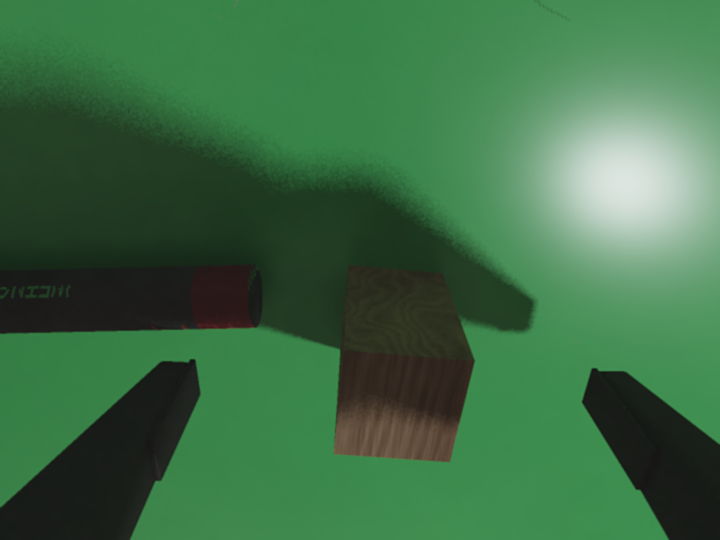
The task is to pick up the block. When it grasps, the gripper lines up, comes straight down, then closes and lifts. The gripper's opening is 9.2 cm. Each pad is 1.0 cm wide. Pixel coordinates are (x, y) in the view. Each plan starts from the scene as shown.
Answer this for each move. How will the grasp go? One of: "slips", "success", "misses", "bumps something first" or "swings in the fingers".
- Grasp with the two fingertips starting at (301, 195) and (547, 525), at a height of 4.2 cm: misses
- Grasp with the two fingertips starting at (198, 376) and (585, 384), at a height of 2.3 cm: success
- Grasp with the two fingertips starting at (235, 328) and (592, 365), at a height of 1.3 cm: bumps something first
